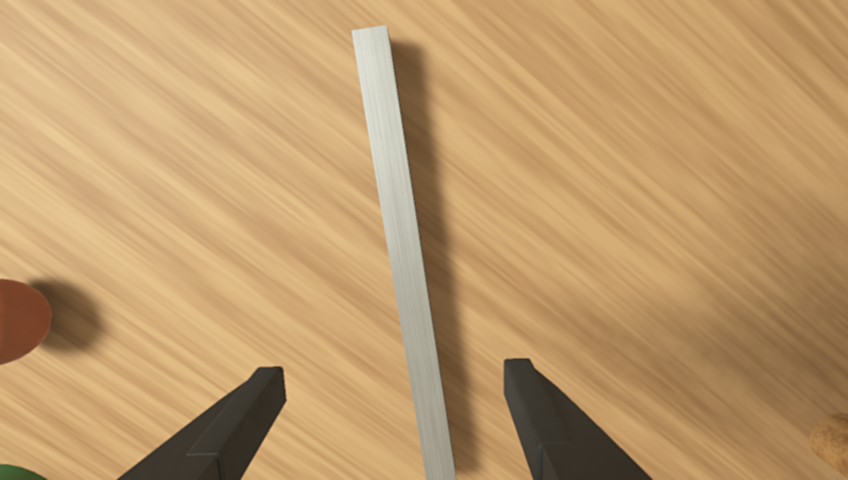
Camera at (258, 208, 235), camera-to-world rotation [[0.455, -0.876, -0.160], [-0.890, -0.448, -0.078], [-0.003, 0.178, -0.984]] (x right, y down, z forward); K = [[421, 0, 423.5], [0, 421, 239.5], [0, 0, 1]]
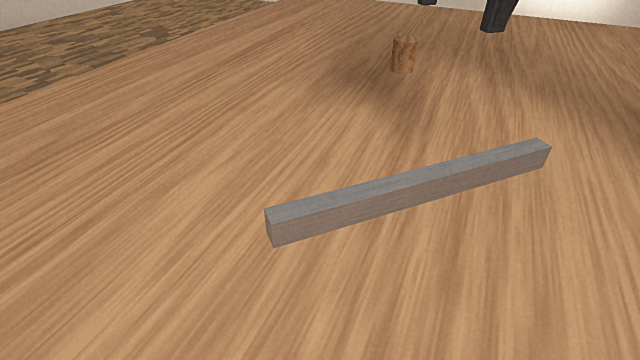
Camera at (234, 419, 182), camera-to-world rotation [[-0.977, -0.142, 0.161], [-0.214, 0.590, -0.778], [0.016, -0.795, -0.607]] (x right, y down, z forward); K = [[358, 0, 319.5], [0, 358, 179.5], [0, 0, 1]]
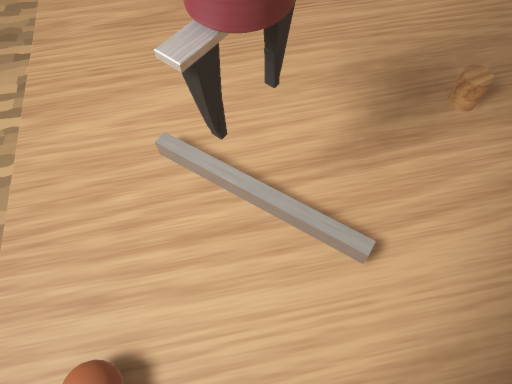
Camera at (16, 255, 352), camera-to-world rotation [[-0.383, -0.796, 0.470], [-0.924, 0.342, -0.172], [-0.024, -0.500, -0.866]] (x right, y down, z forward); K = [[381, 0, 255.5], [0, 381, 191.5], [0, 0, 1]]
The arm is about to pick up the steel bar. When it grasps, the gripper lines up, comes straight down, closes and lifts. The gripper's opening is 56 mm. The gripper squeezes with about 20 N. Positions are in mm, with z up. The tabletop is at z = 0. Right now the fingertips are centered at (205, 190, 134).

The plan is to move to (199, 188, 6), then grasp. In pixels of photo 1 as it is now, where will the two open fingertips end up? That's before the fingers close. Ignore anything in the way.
(359, 277) and (459, 274)

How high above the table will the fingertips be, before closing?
6 mm

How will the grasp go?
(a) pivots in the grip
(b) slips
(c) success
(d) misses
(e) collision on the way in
c

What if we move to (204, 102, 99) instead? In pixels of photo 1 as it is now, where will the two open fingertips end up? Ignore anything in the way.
(541, 442) and (699, 437)

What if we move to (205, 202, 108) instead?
(278, 326) and (455, 320)
